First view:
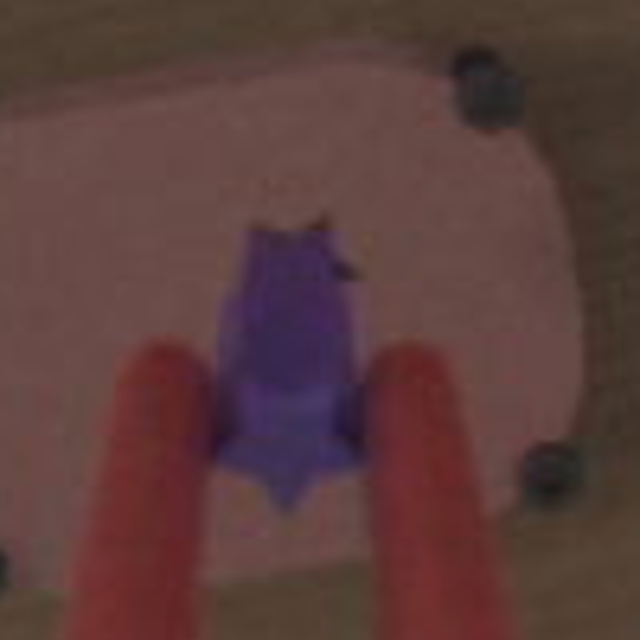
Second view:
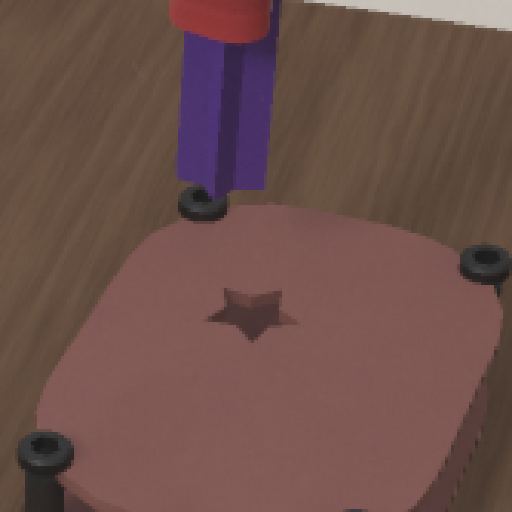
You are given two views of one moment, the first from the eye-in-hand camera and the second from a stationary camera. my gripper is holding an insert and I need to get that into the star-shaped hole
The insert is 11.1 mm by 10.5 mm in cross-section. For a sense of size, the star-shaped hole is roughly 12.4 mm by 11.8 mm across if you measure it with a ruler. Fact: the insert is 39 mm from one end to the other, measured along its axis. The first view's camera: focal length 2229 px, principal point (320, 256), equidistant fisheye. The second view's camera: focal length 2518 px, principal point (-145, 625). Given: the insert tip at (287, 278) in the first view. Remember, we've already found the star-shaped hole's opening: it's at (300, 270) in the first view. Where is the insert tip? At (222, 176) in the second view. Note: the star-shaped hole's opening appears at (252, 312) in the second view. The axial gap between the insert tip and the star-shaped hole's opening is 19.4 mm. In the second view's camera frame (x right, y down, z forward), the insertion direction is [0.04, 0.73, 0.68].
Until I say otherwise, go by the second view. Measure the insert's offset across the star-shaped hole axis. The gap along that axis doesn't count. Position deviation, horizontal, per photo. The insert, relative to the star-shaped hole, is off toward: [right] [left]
Left

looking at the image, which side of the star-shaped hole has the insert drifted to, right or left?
left

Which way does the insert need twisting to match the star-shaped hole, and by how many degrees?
Counterclockwise, 11°

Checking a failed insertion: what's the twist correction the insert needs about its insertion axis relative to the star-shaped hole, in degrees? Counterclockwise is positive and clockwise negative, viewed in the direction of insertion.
11°
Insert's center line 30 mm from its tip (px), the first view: (286, 397)
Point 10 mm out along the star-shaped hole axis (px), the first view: (300, 301)
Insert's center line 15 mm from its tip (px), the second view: (230, 69)
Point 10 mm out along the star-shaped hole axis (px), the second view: (258, 247)
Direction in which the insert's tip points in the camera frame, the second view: [0.03, 0.73, 0.68]
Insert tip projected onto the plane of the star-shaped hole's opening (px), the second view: (213, 305)
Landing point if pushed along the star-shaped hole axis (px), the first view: (287, 218)
